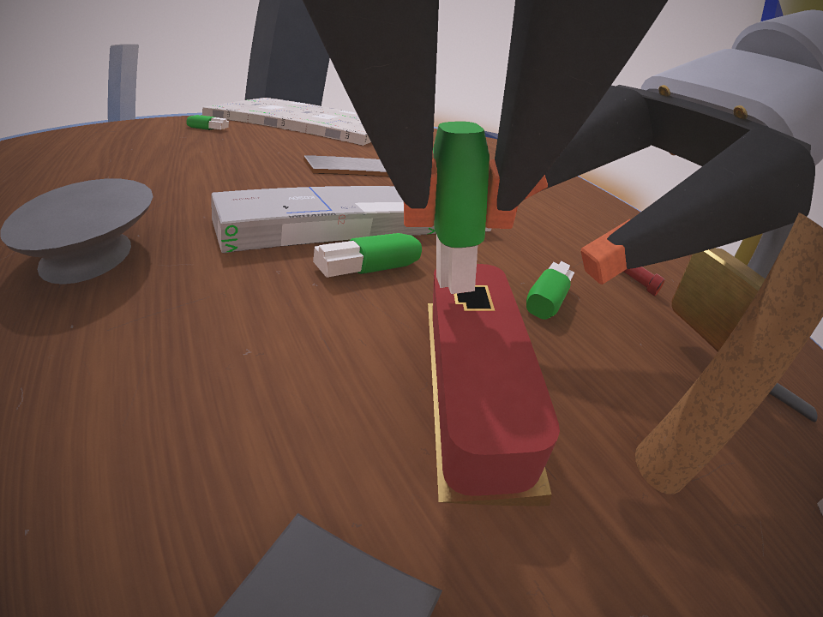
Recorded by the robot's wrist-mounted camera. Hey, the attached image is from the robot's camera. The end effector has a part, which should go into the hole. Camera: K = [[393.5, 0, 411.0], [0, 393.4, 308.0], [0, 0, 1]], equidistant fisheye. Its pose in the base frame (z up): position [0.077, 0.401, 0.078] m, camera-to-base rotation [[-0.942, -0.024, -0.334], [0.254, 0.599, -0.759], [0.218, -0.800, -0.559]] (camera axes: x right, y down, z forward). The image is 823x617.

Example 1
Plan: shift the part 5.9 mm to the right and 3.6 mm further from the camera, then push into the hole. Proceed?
Not yet. Swing the part's tail end 5.9° further from the camera, pivoting on its tip. Turn it 9.4° clockwise, as seen from its tail end. Then make that move, and slide it straight in.
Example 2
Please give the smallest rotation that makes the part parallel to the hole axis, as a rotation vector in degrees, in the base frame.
[5, -4, -1]
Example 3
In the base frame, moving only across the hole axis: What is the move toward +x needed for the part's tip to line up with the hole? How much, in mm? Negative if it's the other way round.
-6.7
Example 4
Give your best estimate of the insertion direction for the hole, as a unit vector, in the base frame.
[-0.21, 0.06, -0.98]
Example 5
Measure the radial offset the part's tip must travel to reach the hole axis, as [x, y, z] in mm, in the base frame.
[-6.7, -0.9, 1.4]
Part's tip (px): (457, 280)
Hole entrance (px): (476, 297)
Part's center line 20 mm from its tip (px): (459, 217)
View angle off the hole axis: 57.2°
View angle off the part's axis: 53.5°
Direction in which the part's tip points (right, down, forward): [0.04, 0.76, 0.65]
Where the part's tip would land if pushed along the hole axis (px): (455, 302)
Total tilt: 6.1°
